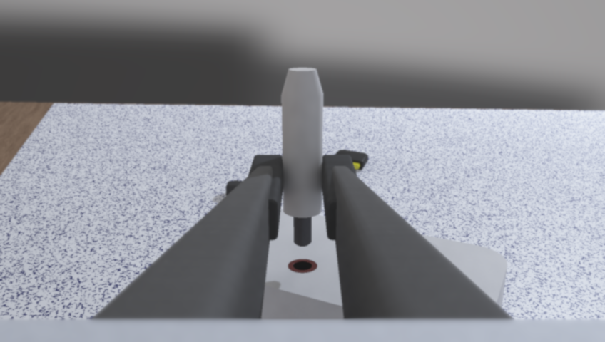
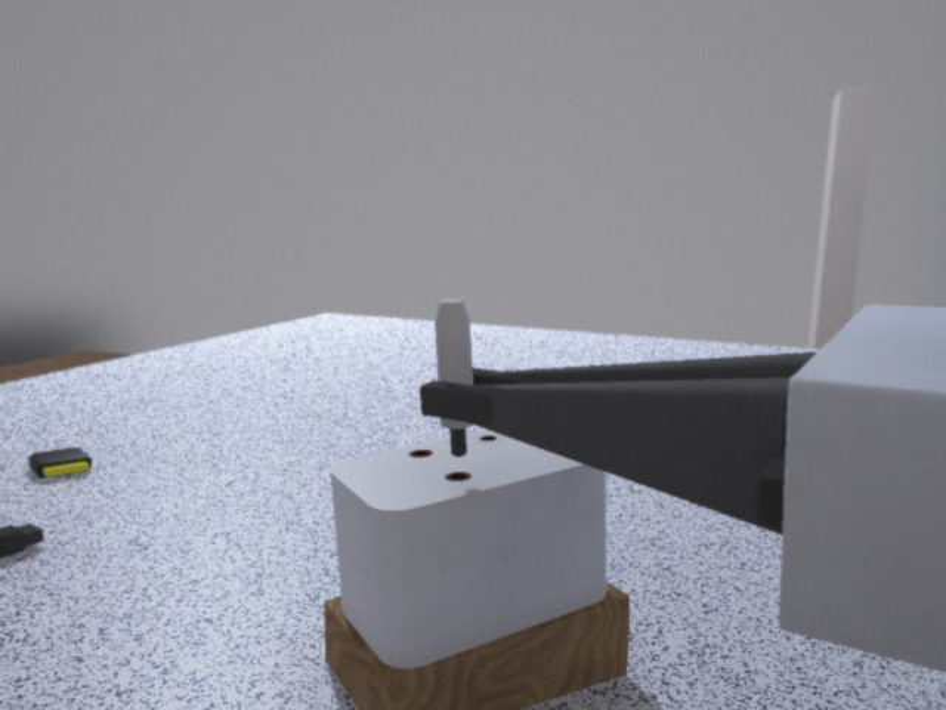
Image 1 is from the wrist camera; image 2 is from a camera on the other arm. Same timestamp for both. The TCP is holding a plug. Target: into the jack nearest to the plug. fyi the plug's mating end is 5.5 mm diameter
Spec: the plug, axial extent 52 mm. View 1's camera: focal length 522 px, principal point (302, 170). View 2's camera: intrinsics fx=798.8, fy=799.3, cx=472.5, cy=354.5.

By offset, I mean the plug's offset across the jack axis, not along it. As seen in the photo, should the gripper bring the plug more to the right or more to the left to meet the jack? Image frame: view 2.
It should bring it more to the left.
